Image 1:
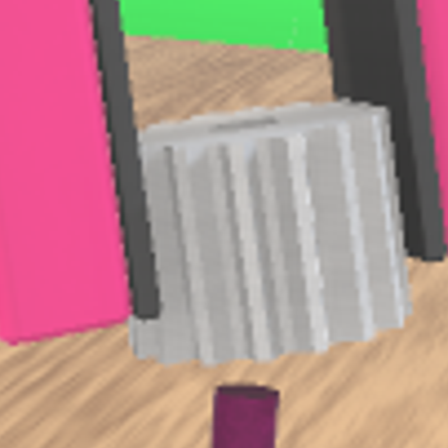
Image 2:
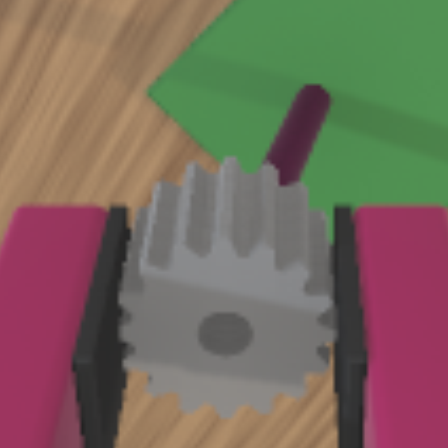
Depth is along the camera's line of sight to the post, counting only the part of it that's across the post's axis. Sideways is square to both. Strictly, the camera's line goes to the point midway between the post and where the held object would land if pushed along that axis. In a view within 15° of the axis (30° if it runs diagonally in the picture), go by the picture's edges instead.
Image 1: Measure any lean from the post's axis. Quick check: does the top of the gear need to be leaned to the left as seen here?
No.
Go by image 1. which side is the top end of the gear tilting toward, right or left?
left
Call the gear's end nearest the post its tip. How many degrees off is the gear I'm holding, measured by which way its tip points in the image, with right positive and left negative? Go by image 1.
12°
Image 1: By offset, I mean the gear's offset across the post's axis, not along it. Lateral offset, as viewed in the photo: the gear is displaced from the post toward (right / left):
Right
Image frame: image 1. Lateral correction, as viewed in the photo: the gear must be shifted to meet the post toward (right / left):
Left
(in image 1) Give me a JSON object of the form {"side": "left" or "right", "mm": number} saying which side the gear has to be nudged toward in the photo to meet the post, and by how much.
{"side": "left", "mm": 1.6}
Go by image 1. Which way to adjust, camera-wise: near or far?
Near.
